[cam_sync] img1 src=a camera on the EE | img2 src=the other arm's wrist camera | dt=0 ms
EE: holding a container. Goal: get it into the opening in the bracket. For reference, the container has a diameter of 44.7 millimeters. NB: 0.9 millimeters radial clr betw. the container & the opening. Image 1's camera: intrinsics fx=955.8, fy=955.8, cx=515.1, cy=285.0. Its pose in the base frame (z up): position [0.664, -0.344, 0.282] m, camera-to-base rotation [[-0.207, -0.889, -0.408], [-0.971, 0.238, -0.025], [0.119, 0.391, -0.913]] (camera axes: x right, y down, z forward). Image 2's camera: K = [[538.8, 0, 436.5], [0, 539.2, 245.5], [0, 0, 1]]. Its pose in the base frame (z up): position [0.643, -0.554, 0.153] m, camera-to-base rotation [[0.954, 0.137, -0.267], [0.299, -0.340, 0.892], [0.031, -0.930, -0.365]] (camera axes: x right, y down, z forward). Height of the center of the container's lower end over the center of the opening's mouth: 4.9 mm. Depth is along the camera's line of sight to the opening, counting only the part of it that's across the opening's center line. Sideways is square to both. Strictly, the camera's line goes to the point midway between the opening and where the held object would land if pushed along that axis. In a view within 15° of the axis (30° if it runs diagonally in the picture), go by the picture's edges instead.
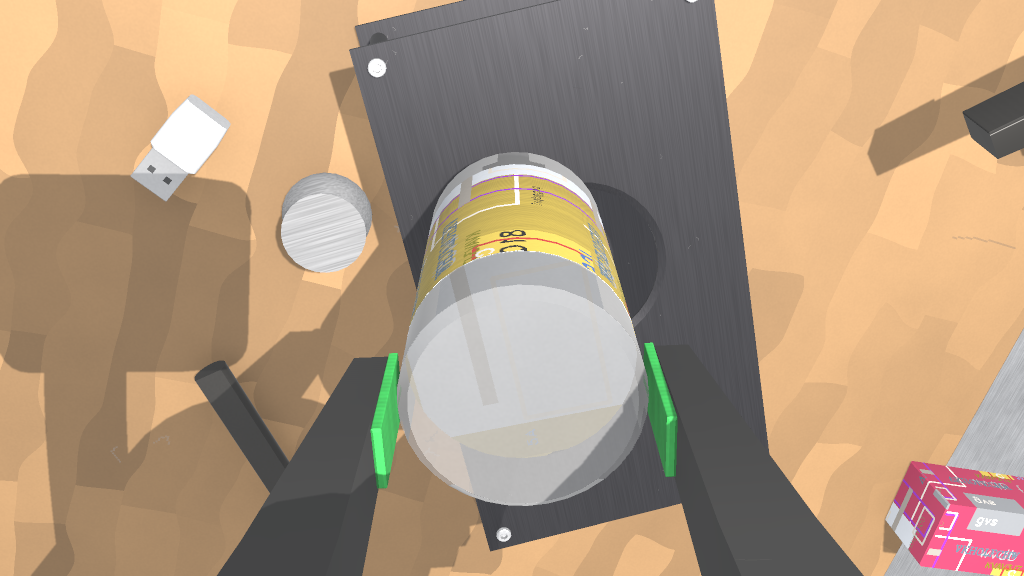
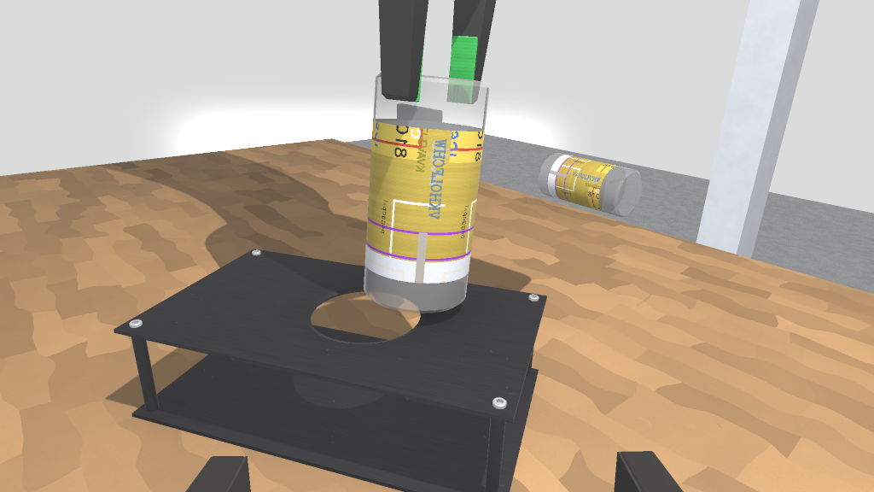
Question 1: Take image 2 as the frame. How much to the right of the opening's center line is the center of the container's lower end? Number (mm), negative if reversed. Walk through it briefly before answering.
Leading end at [414, 294], opening at [366, 312]
Gap along the axis ≈ 4.9 mm
Pushed straight in, it lands at [414, 304]
Its miss has a component of 48.2 px right
Scale that way ≈ 2.31 px/mm
Offset = 48.2 / 2.31 = 20.9 mm
So: 20.9
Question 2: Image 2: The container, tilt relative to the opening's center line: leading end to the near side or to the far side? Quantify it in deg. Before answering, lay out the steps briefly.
If it were straight, the container would be seen about 63° from end-on
It's seen about 68° from end-on
Its rear end leans 68 - 63 = 5° to the far side, so its leading end points to the near side
So: near side, 5°
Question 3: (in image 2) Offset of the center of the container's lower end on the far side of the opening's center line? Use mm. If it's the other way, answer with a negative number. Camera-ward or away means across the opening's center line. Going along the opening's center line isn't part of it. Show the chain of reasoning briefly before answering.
Image 2: leading end at [414, 294], opening at [366, 312]
Image 1: leading end at [516, 232], opening at [576, 270]
Let g be the gap along the axis, d the offset away from image 2's camera, and s the offset to the right in image 2
s ≈ 20.9 mm
In image 2 it looks 7.1 mm out along the axis: 0.88 g + 0.48 d - 0.02 s = 7.1
In image 1 it looks -10.2 mm across the axis (right is positive): -0.99 d - 0.16 s = -10.2
Solving: g = 4.8 mm, d = 6.9 mm
So: 6.9
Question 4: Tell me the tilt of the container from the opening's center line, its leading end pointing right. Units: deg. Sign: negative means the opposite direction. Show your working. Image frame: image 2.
Leading end at [414, 294]
50 mm back along its center line: [424, 181]
If it were straight, that would be at [416, 183]
The difference has a component of 8.2 px right
At about 2.45 px/mm, that's 8.2 / 2.45 = 3.3 mm
Its rear end leans asin(3.3 / 50) = 4° that way, so its leading end points left
So: -4
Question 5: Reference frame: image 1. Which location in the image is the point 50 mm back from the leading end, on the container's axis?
[519, 310]
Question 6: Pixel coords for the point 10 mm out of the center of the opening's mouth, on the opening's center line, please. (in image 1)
[583, 284]
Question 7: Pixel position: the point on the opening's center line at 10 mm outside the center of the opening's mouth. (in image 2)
[365, 291]
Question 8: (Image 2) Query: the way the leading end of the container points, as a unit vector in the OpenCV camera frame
[-0.09, 0.96, 0.28]
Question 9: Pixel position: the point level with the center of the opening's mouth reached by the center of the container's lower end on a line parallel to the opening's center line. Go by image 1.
[514, 226]
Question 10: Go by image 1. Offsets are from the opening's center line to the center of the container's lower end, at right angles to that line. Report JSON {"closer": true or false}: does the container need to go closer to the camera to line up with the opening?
{"closer": false}
